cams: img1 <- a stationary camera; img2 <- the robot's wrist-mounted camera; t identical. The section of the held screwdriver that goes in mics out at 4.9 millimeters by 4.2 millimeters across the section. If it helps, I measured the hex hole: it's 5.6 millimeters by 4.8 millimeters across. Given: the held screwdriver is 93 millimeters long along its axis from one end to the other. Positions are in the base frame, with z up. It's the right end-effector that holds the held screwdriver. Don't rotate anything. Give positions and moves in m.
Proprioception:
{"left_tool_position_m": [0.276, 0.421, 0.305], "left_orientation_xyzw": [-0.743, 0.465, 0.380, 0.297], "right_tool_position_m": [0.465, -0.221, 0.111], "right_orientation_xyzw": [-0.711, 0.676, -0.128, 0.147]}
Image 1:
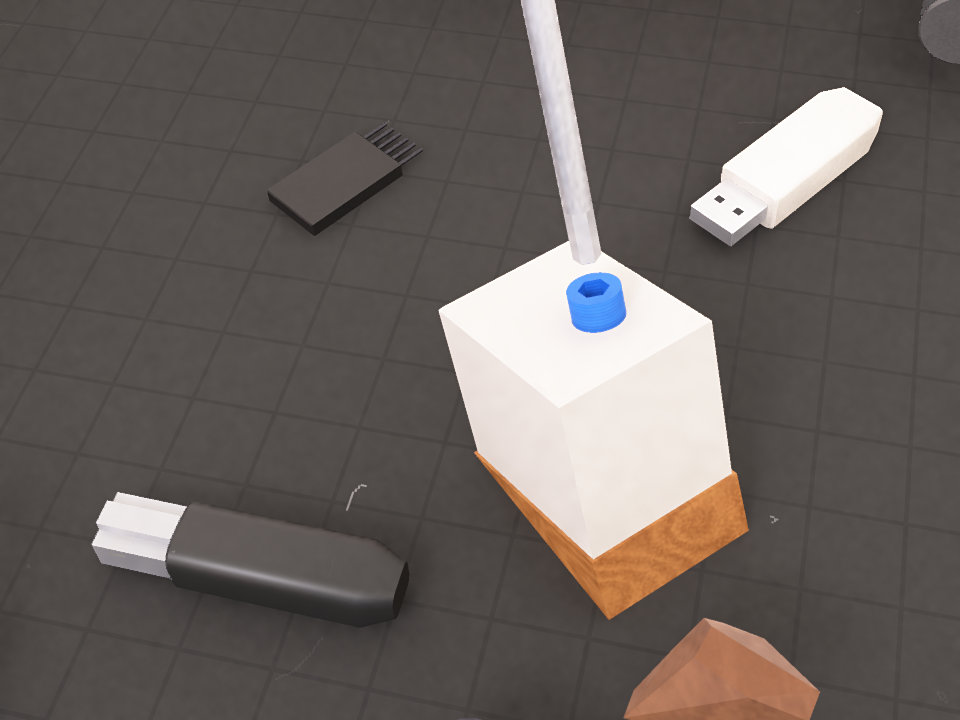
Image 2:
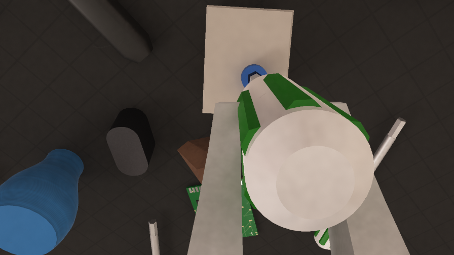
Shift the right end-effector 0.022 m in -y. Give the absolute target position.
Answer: [0.465, -0.243, 0.111]
